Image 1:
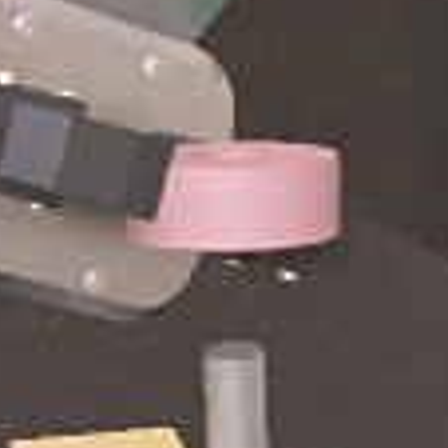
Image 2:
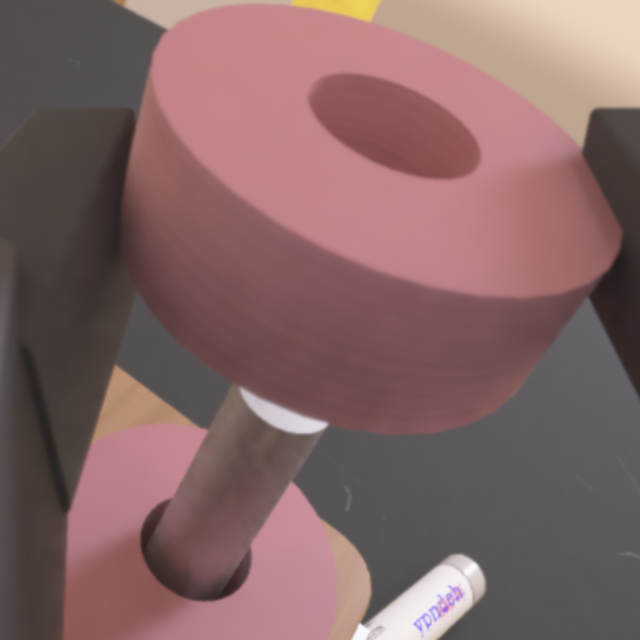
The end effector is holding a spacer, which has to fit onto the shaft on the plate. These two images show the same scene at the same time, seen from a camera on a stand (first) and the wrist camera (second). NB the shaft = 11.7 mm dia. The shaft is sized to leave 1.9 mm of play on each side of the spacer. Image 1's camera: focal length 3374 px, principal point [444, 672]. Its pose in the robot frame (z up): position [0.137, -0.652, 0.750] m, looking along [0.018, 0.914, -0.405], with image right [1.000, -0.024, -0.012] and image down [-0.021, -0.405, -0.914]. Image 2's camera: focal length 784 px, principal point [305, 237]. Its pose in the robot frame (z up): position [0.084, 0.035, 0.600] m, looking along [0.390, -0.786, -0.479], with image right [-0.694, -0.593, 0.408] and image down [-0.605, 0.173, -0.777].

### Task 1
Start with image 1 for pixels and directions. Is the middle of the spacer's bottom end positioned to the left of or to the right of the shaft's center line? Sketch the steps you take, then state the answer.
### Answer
Lower end at [233, 235], shaft at [233, 351]
Gap along the axis ≈ 21.3 mm
Pushed straight on, it lands at [237, 341]
Its miss has a component of 3.9 px right
Scale that way ≈ 5.17 px/mm
Offset = 3.9 / 5.17 = 0.8 mm
Answer: right
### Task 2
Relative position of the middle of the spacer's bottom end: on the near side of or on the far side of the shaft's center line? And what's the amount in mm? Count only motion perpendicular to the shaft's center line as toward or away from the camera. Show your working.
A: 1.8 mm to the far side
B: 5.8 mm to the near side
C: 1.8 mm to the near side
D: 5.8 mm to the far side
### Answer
Image 1: lower end at [233, 235], shaft at [233, 351]
Image 2: lower end at [334, 256], shaft at [286, 392]
Let g be the gap along the axis, d the offset away from image 1's camera, and s the offset to the right in image 1
s ≈ 0.8 mm
In image 1 it looks 22.0 mm out along the axis: 0.95 g + 0.32 d = 22.0
In image 2 it looks 13.2 mm out along the axis: 0.78 g - 0.6 d + 0.2 s = 13.2
Solving: g = 21.2 mm, d = 5.8 mm
Answer: D
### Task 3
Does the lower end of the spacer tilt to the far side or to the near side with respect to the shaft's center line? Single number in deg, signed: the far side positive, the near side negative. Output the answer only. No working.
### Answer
-8
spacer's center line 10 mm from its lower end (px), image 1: [231, 182]
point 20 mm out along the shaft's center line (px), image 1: [229, 250]
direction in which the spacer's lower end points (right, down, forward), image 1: [0.01, 0.96, 0.27]
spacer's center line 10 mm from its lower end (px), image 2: [373, 171]
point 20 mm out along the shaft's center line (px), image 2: [365, 257]
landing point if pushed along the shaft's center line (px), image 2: [250, 407]
